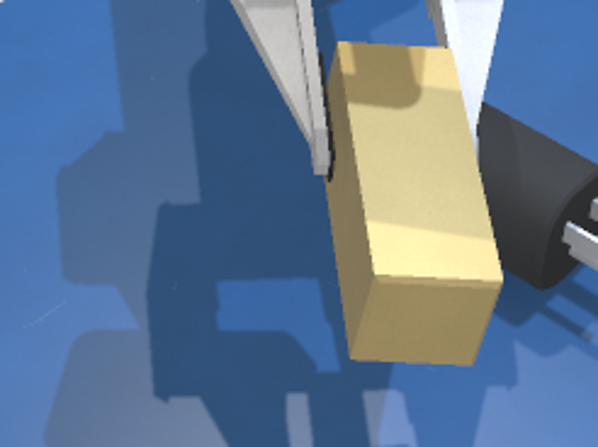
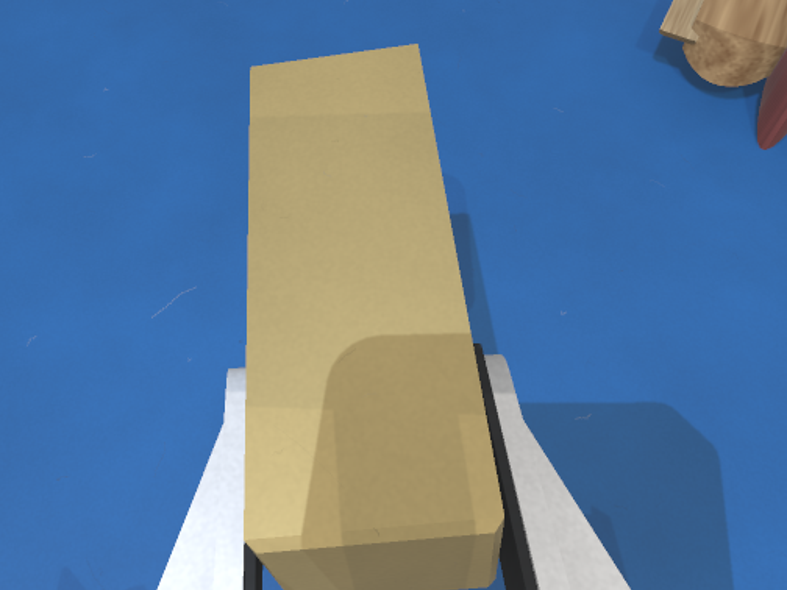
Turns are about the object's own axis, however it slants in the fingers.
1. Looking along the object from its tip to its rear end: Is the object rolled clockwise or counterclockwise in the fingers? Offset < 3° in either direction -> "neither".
clockwise
